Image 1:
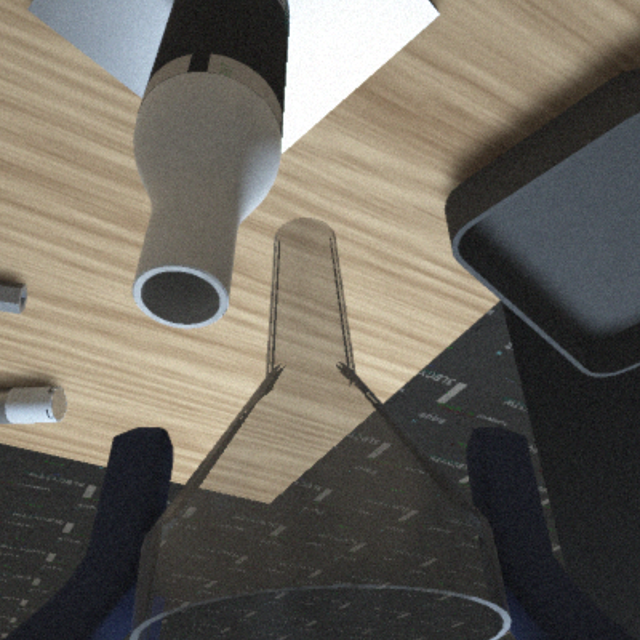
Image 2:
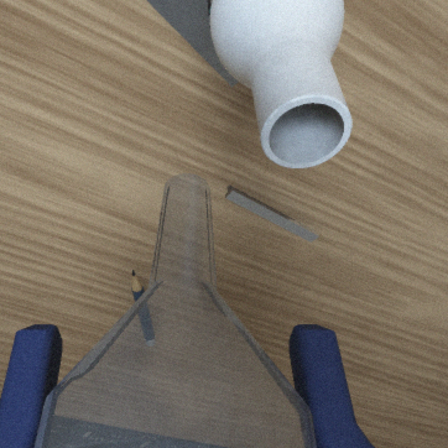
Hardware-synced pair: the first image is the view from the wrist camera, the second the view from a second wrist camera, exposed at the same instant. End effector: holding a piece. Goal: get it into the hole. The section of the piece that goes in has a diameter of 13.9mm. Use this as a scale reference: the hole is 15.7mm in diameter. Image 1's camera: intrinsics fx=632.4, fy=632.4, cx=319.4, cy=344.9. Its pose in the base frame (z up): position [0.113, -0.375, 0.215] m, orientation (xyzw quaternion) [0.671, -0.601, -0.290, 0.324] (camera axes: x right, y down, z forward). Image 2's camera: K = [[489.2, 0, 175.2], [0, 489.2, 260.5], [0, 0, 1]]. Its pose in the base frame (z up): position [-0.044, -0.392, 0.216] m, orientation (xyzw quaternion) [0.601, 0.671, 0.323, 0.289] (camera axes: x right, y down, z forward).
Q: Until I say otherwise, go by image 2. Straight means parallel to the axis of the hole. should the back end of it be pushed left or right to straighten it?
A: right
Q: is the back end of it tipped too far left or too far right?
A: left
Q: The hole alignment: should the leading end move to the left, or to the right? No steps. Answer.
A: Right
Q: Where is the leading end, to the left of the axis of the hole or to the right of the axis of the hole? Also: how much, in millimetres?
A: Left, 27.8 mm
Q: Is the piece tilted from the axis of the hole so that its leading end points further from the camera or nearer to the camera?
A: Further
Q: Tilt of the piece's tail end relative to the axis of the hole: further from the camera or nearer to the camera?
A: Nearer
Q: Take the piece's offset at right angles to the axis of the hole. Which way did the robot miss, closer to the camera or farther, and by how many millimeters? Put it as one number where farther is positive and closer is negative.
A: +10.3 mm
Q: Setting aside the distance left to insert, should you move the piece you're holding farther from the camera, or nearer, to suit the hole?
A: Nearer
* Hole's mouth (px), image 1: (180, 299)
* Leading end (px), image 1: (305, 241)
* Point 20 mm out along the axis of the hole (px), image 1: (165, 381)
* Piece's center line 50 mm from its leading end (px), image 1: (316, 505)
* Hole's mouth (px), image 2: (306, 135)
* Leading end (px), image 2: (186, 191)
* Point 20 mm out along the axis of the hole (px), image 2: (323, 201)
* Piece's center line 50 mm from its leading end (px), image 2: (178, 387)
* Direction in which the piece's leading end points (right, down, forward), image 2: [0.04, -0.77, 0.64]
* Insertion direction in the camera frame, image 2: [0.00, -0.78, 0.62]
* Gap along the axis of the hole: 0.4 mm
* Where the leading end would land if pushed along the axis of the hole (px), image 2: (186, 190)
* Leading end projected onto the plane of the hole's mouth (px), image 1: (305, 239)
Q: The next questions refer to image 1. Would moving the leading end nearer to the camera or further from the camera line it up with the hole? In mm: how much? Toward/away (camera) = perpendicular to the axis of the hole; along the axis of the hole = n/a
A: Further, 20.0 mm
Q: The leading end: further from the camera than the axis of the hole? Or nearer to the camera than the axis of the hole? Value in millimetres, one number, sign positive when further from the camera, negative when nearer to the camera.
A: -20.0
